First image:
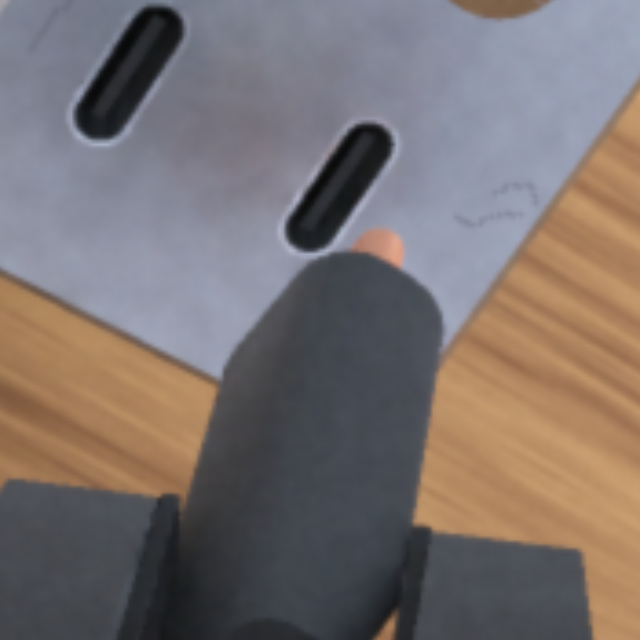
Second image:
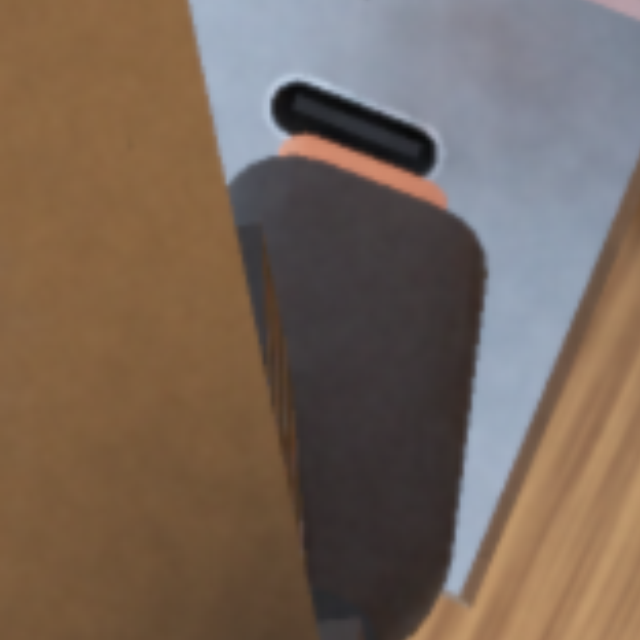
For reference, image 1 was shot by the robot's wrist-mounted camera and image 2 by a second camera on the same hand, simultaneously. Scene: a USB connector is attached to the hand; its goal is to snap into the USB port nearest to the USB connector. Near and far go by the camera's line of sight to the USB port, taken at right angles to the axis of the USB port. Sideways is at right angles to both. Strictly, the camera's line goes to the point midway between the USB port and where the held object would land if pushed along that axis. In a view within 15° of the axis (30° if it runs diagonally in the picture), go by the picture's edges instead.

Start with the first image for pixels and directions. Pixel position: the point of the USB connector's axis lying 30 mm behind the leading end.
x=274, y=613
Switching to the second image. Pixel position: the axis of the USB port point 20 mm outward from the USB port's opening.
x=275, y=258
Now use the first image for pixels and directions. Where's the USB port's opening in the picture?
x=338, y=187
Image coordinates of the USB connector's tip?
x=348, y=285
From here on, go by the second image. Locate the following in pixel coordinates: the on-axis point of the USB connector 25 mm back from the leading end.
x=303, y=472
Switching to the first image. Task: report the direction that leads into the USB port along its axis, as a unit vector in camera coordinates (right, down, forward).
[-0.13, -0.41, 0.90]
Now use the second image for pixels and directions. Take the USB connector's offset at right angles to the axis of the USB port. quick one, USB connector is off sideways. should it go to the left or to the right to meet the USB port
to the left
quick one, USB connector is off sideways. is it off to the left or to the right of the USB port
to the right
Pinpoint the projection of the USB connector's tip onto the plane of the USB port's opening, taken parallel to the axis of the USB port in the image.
x=391, y=129
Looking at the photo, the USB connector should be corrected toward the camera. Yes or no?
No
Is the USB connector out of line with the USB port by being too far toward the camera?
Yes
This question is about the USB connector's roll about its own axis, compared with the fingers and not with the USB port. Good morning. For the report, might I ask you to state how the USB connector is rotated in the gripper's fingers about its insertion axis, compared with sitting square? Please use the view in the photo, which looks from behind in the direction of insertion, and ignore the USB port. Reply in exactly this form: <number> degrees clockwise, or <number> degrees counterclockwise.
31 degrees clockwise
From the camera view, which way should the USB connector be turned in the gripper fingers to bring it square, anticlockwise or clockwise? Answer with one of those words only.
anticlockwise
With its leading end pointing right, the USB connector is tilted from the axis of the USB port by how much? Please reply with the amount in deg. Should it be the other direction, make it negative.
-9
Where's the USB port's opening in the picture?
x=353, y=131
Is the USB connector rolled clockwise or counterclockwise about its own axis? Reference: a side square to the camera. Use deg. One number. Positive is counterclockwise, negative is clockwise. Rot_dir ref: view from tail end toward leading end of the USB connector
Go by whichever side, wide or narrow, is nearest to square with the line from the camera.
-11
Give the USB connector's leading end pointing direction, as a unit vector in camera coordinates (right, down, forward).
[0.07, -0.43, 0.90]
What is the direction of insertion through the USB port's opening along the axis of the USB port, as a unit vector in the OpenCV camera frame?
[0.14, -0.25, 0.96]
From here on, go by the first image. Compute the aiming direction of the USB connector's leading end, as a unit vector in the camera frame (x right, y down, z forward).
[0.07, -0.43, 0.90]
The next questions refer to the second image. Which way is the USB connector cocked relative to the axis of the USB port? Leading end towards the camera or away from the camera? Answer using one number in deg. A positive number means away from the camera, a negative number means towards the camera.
-8
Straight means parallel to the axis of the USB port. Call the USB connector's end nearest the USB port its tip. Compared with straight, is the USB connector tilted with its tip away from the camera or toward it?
It's tilted with its tip toward the camera.
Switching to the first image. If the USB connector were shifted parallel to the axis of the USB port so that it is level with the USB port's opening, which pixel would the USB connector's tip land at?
x=334, y=218
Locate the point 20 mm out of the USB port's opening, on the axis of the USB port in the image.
x=376, y=361
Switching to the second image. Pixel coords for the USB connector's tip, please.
x=363, y=178
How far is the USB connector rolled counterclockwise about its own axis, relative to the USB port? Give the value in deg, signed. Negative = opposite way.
-3
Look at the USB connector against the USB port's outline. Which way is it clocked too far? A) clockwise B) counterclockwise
A
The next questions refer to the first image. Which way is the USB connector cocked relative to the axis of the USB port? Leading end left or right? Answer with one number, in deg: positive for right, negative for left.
12
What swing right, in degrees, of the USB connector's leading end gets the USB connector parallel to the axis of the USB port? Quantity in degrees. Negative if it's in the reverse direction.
-12
